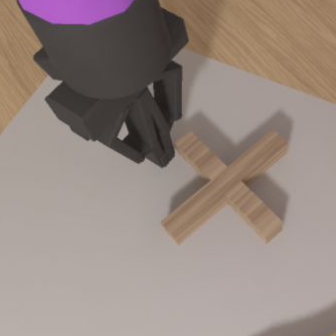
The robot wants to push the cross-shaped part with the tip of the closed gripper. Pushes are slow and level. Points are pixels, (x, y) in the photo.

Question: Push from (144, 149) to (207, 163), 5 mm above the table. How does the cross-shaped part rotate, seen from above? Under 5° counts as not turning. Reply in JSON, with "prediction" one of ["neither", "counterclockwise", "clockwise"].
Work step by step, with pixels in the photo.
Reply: In the photo, it goes mostly right.
The center of mass is at (227, 185).
The push's line passes above the center of mass.
Pushing right, above the center of mass, turns it clockwise.
Answer: {"prediction": "clockwise"}
